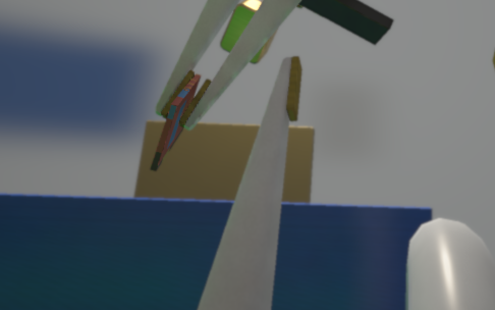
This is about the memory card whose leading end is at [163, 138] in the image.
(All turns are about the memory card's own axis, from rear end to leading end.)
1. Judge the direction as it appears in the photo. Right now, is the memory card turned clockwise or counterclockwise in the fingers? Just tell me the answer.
counterclockwise
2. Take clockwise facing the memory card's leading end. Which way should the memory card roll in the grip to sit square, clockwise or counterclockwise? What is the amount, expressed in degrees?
clockwise, 8°
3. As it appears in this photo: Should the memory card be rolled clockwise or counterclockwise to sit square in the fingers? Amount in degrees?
clockwise, 8°
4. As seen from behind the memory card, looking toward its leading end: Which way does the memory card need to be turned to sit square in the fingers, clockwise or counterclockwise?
counterclockwise
